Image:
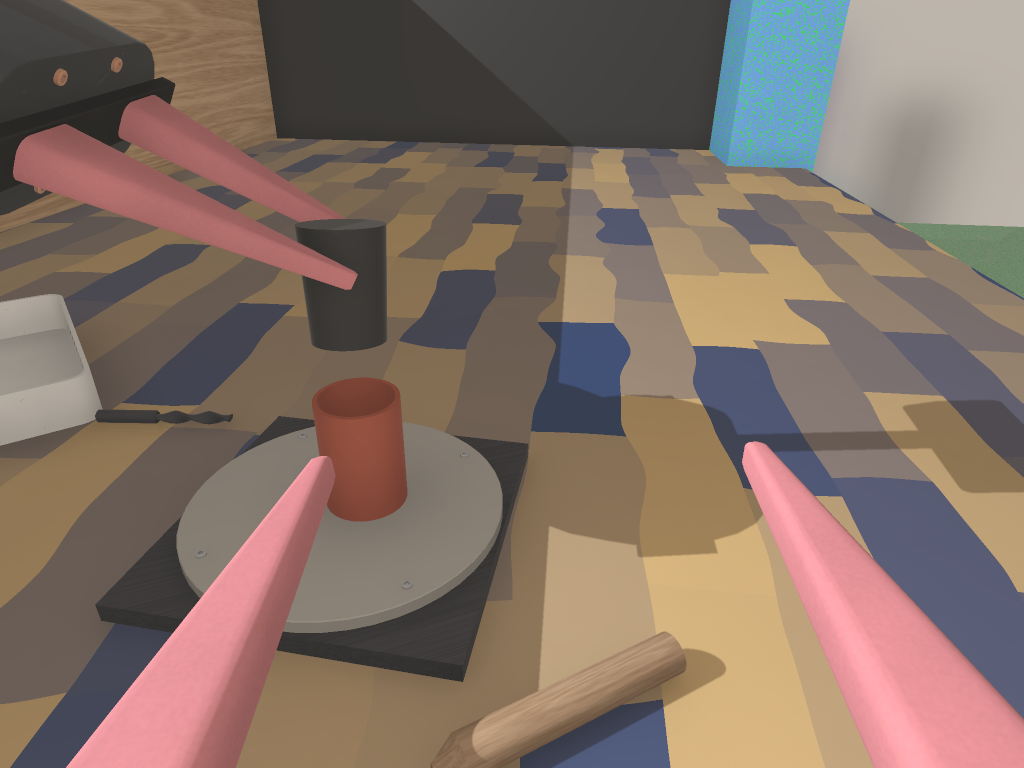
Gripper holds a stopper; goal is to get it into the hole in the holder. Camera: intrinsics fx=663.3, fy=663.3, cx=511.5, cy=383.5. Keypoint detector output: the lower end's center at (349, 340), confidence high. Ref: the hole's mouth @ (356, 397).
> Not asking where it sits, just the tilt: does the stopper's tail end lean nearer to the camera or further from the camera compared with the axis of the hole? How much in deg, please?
7° further
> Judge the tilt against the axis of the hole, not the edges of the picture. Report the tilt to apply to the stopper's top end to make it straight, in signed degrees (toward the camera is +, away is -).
+7°
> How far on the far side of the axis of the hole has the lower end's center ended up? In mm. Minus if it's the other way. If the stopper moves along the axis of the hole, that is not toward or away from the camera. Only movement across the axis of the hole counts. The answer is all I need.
0.0
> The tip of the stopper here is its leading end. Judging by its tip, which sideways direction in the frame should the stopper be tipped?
Right
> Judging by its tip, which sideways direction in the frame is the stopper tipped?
Left
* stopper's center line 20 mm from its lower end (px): (346, 290)
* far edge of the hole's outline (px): (354, 380)
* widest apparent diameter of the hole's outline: 79 px
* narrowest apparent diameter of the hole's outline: 37 px
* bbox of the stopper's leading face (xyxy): [311, 330, 387, 351]
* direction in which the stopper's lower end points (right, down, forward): [-0.01, 0.94, 0.35]
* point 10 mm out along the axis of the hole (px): (354, 375)
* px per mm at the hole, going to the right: 2.5
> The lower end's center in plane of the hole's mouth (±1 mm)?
no
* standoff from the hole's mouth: 25.8 mm
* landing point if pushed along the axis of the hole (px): (356, 397)
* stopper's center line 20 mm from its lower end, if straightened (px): (344, 291)
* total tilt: 7°
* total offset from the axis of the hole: 0.2 mm
